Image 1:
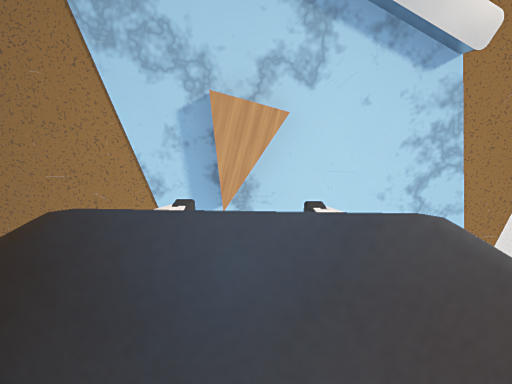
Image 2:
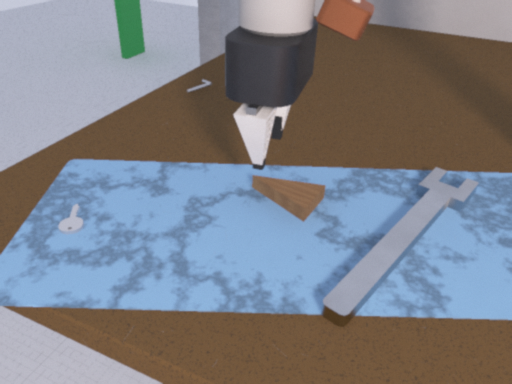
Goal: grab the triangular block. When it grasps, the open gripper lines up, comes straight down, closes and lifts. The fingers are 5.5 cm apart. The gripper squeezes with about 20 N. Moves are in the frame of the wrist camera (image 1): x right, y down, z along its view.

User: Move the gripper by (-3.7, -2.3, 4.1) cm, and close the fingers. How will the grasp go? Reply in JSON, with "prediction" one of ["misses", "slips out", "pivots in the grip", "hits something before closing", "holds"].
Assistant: {"prediction": "hits something before closing"}

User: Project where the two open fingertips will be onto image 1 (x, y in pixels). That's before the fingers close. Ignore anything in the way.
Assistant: (155, 169) and (237, 170)

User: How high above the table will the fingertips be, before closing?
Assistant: 1.2 cm

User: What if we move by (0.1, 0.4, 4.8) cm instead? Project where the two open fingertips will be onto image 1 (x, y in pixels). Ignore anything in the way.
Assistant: (213, 208) and (292, 210)

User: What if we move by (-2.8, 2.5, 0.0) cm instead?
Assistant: (139, 258) and (248, 259)
